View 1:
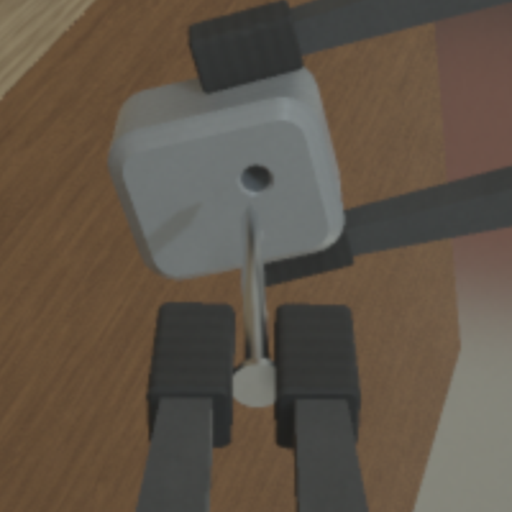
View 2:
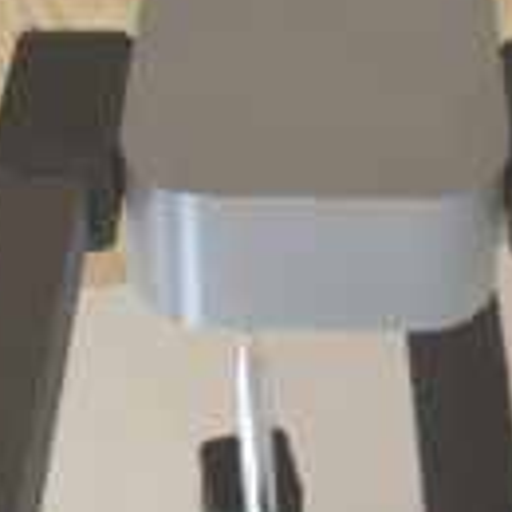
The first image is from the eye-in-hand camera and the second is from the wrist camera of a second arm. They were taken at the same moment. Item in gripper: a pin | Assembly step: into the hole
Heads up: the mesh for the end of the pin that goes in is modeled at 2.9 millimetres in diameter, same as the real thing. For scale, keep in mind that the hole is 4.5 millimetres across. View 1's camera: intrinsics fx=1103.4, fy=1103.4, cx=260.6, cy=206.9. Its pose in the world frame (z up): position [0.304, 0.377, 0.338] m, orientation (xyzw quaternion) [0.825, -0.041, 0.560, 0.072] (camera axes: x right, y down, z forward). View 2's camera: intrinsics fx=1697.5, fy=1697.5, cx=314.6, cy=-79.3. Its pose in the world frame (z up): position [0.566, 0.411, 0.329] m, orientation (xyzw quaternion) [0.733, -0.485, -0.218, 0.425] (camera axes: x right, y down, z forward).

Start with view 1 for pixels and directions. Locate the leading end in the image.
x=249, y=203
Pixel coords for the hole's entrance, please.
x=255, y=180
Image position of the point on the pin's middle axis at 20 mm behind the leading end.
x=253, y=291
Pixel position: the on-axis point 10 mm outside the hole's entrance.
x=255, y=215
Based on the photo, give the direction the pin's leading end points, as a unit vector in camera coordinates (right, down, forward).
[-0.03, -0.54, 0.84]
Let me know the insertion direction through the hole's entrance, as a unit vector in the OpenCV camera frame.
[0.00, -0.52, 0.86]
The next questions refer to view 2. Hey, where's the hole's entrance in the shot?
x=282, y=237
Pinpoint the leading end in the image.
x=247, y=330
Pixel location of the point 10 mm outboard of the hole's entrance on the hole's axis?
x=281, y=321
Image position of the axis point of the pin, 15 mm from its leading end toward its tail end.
x=256, y=447
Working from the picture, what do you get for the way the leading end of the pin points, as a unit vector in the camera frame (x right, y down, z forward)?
[-0.03, -0.82, -0.57]
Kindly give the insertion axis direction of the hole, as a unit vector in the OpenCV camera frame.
[0.01, -0.80, -0.59]
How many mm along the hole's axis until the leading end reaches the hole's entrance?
11.3 mm
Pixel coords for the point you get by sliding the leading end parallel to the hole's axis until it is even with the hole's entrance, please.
x=246, y=235
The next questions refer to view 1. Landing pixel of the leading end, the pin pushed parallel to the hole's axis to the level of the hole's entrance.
x=250, y=164
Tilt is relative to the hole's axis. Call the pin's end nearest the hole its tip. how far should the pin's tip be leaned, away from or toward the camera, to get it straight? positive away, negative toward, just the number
+2°
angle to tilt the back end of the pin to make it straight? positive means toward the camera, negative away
+2°
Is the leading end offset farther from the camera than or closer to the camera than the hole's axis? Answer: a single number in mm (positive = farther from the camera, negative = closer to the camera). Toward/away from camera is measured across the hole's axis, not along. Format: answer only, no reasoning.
-2.7
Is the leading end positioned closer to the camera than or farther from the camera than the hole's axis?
closer
